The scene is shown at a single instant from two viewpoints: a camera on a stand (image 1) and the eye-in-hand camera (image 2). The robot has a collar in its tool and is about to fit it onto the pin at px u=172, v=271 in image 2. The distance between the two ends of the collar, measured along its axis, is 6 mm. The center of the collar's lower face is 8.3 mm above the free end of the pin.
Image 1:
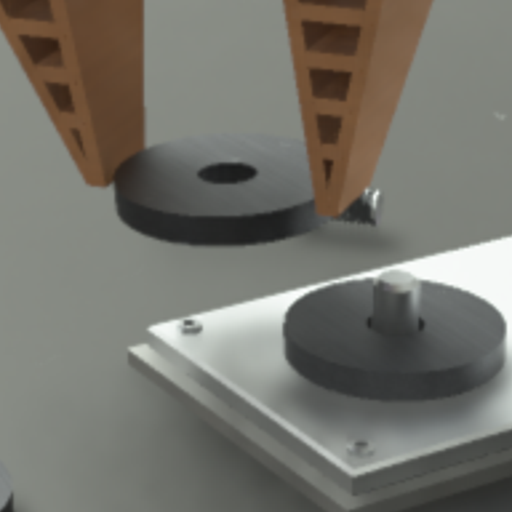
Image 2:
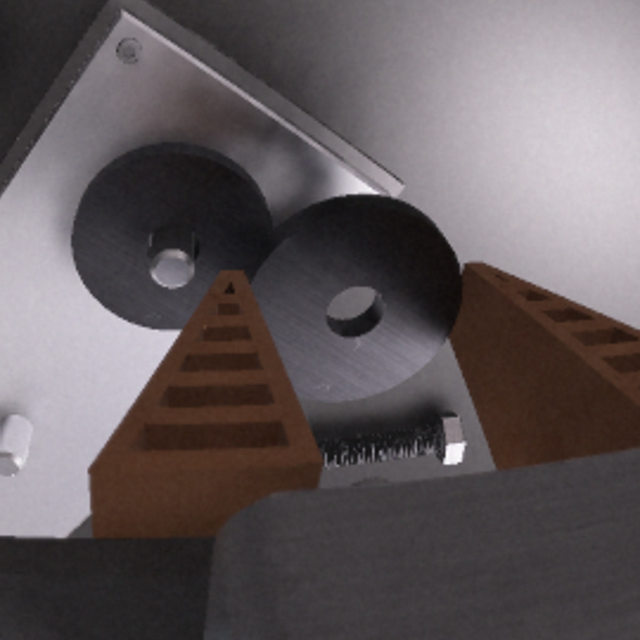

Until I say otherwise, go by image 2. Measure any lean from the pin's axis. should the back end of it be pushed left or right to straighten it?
left
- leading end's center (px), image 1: (230, 203)
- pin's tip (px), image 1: (396, 276)
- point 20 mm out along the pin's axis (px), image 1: (398, 172)
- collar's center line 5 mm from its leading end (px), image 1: (228, 177)
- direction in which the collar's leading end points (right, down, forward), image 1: [-0.02, 0.84, 0.54]
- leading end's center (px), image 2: (347, 294)
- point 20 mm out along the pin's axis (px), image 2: (170, 333)
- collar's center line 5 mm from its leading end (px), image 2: (354, 309)
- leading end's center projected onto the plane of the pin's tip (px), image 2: (339, 271)
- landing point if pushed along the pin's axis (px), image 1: (231, 246)
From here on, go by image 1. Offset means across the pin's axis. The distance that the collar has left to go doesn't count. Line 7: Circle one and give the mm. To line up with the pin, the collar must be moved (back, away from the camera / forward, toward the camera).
Forward, toward the camera, 11.8 mm
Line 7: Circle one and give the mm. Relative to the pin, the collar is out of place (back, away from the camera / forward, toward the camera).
Back, away from the camera, 11.8 mm
